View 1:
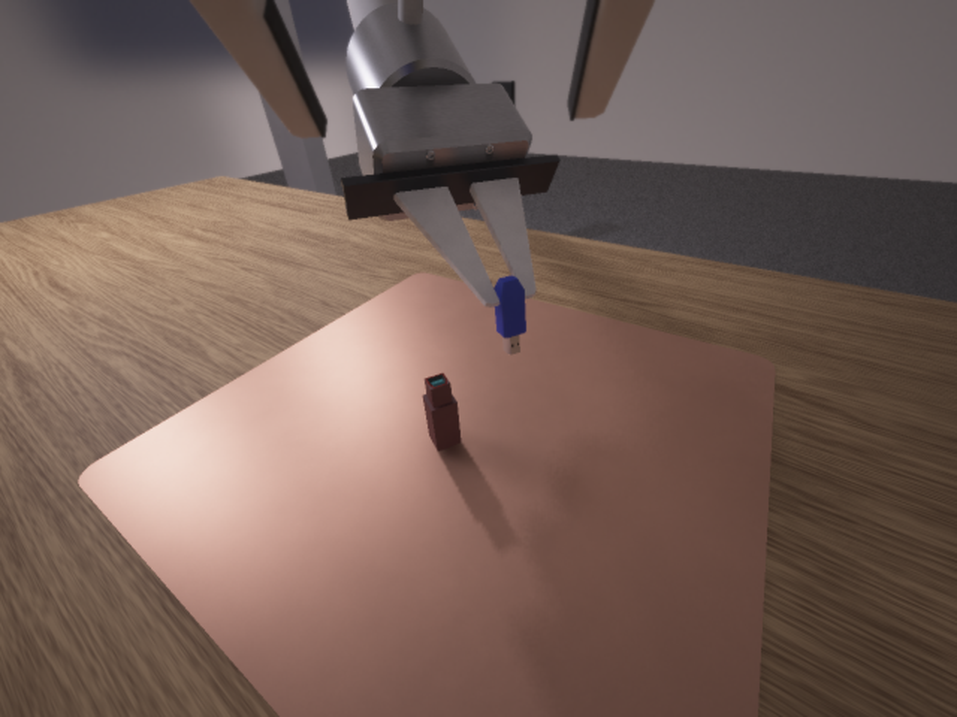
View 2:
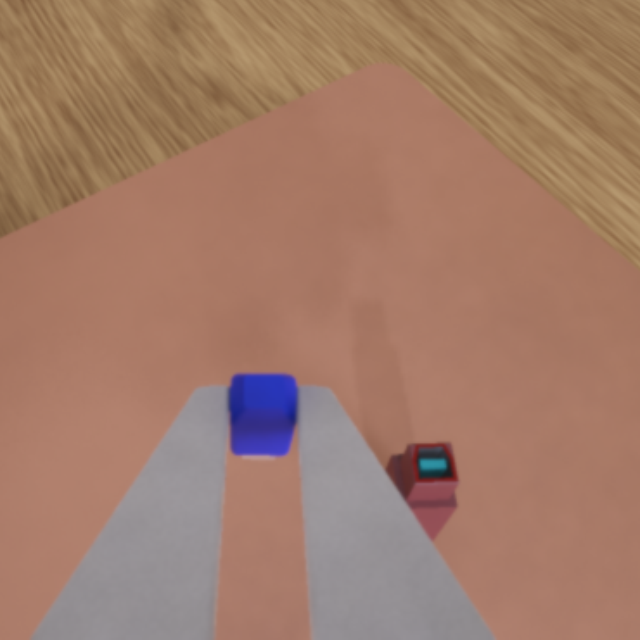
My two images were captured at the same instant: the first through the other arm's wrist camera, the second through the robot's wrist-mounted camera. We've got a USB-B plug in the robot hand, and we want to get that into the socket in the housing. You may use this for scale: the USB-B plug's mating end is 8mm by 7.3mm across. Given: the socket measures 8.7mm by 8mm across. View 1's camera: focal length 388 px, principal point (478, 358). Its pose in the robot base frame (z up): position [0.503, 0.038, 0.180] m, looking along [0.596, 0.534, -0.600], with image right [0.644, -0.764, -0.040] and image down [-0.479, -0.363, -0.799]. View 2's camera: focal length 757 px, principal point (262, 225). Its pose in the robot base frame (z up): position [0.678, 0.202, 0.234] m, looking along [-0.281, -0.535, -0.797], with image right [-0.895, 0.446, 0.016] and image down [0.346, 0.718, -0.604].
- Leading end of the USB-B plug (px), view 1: (512, 351)
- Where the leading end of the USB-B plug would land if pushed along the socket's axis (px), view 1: (512, 360)
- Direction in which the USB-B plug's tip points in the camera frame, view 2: [-0.03, 0.50, 0.86]
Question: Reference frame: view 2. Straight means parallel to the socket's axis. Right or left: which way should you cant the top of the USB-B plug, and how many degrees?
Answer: Left, 3.2 degrees
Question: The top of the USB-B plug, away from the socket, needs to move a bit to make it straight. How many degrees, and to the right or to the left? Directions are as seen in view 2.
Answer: 3.2° to the left
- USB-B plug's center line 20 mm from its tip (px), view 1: (510, 318)
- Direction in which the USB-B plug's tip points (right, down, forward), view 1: [0.10, 0.85, 0.51]
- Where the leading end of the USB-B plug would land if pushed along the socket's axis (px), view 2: (258, 454)
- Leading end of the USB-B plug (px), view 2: (258, 444)
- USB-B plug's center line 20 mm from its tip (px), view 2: (261, 421)
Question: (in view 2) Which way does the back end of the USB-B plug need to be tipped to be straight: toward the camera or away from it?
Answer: The back end needs to be tipped away from the camera.
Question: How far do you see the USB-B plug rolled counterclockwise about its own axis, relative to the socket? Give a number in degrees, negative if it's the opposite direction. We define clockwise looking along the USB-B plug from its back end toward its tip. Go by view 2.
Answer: -2.5
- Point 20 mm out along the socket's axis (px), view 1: (433, 350)
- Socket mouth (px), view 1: (437, 380)
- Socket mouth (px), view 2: (433, 462)
